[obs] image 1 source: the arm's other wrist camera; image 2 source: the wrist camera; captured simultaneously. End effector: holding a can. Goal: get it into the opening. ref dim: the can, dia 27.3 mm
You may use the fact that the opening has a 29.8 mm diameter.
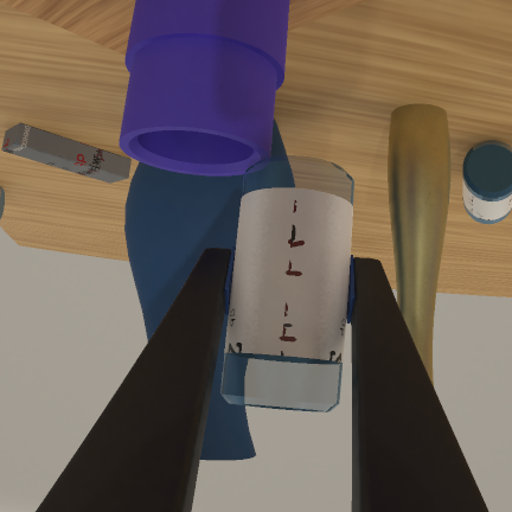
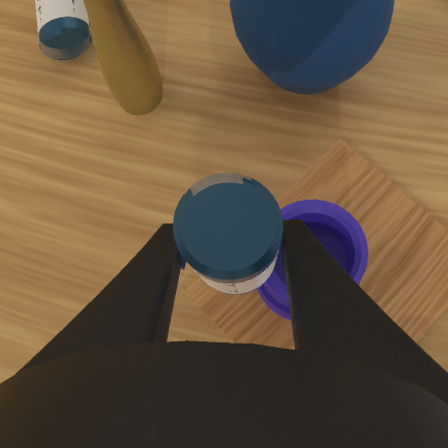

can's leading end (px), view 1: (299, 172)
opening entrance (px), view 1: (194, 153)
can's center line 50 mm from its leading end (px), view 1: (281, 377)
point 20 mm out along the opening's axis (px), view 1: (185, 231)
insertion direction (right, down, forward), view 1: [0.08, -0.95, 0.30]
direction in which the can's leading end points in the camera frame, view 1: [0.10, -0.93, 0.35]
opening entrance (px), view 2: (313, 251)
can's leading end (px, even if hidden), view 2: (235, 256)
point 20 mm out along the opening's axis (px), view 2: (318, 239)
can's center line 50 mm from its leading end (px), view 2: (228, 229)
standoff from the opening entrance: 3 mm
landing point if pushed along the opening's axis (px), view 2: (236, 257)
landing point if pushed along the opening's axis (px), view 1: (300, 159)
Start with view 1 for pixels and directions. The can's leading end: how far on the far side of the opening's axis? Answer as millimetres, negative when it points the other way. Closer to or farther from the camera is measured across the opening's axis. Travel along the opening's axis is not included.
-3
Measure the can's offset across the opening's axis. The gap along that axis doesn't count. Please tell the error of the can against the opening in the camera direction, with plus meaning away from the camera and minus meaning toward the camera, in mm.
-3 mm
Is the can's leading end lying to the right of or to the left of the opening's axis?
right
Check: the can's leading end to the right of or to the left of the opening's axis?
right
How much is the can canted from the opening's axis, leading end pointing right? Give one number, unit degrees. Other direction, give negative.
1
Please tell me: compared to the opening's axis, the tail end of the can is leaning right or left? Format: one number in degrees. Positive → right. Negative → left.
-1
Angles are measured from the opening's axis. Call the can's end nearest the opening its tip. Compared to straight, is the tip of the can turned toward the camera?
No
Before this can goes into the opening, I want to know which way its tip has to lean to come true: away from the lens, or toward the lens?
Toward the lens
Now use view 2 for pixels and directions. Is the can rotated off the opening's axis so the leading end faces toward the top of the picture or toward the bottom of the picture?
up
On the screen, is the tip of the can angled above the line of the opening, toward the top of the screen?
Yes
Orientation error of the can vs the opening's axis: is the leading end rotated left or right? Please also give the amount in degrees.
left, 1°
